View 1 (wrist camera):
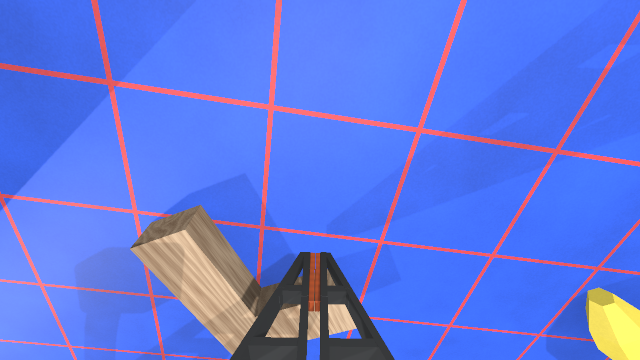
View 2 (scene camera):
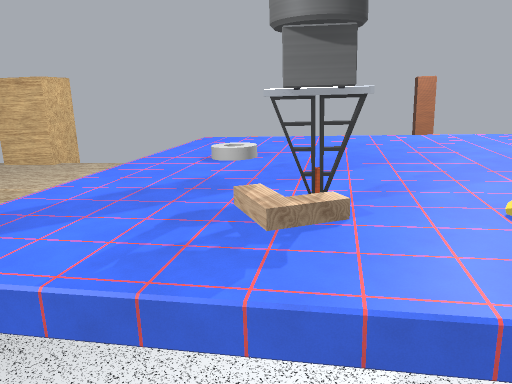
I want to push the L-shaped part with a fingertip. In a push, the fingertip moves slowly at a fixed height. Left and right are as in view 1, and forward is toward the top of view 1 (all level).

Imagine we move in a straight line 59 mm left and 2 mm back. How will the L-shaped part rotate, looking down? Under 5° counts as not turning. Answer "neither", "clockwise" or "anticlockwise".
anticlockwise
